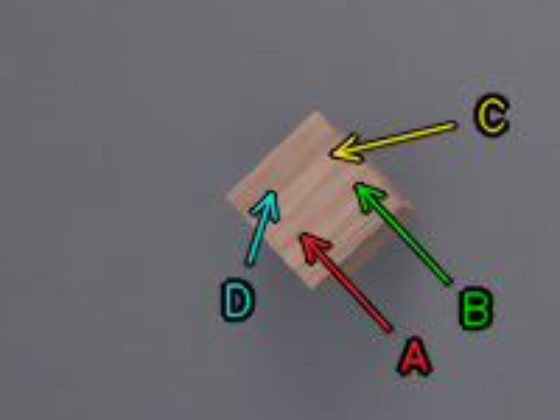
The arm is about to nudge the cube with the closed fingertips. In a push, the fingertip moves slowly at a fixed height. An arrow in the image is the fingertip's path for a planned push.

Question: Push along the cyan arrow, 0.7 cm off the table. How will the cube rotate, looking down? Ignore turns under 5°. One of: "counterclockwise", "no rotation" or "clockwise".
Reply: clockwise
